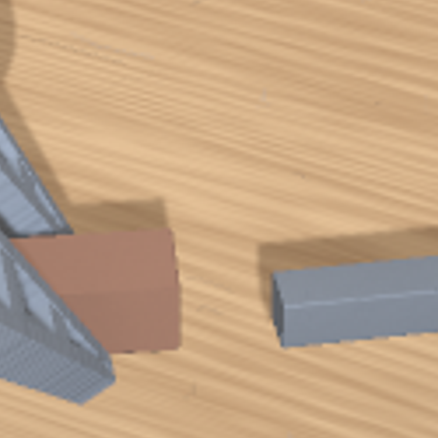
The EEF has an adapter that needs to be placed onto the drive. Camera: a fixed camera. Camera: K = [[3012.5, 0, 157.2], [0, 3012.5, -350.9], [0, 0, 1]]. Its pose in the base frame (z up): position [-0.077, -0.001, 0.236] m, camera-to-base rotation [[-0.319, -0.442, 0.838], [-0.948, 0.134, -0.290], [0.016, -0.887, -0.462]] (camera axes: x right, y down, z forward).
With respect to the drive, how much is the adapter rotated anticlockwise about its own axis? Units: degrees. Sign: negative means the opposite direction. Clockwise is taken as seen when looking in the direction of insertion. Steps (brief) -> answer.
Across its leading end, its midline runs from (165, 235) to (180, 345)
Matched to the drive, that would run from (164, 249) to (181, 331)
So it's rolled about 19° clockwise
So: -19
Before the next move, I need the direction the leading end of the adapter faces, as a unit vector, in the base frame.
[-0.20, -0.98, 0.00]
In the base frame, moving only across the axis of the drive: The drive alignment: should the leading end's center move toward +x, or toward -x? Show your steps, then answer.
Move toward the bottom of the picture ≈ 3.5 mm, along [-0.64, 0.10, -0.76]
Move away from the viewer ≈ -2.3 mm, along [0.75, -0.11, -0.65]
x: 3.5 × -0.64 + -2.3 × 0.75 = -4.0 mm
So: -x
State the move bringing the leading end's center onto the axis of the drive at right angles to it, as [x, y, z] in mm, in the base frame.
[-3.9, 0.6, -1.2]
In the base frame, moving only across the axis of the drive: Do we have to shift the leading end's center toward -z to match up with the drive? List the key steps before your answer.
Move toward the bottom of the picture ≈ 3.5 mm, along [-0.64, 0.10, -0.76]
Move away from the viewer ≈ -2.3 mm, along [0.75, -0.11, -0.65]
z: 3.5 × -0.76 + -2.3 × -0.65 = -1.2 mm
So: Yes
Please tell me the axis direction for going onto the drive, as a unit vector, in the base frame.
[-0.15, -0.99, 0.00]
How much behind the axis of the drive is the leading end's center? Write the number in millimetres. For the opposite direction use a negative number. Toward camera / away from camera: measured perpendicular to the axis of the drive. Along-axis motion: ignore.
2.3
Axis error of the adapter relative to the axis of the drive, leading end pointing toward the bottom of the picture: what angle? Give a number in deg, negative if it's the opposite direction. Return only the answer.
2
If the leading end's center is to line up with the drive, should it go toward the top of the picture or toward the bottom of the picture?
Down
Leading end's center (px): (172, 289)
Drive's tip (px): (277, 310)
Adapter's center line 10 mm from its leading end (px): (85, 295)
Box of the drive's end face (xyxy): [270, 270, 284, 350]
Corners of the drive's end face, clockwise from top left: (272, 270), (284, 306), (282, 350), (270, 313)
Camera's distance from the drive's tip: 35.1 cm
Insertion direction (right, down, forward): [0.98, -0.07, 0.16]
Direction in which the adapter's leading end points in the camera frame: [0.99, -0.04, 0.12]
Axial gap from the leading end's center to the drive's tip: 11.4 mm
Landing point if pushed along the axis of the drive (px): (270, 279)
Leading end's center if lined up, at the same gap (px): (178, 320)
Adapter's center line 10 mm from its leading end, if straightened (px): (86, 298)
